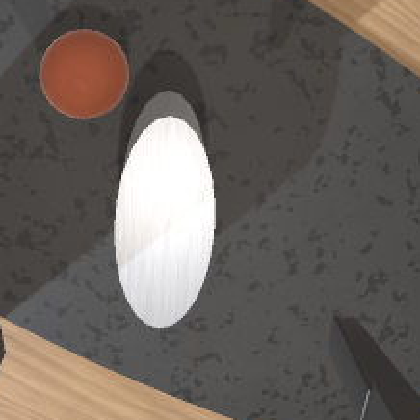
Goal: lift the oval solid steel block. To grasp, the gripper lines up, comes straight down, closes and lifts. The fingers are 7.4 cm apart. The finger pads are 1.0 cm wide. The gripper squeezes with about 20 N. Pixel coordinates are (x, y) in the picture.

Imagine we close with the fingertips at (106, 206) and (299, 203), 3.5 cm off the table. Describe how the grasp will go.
It's held firmly, and lifts cleanly.
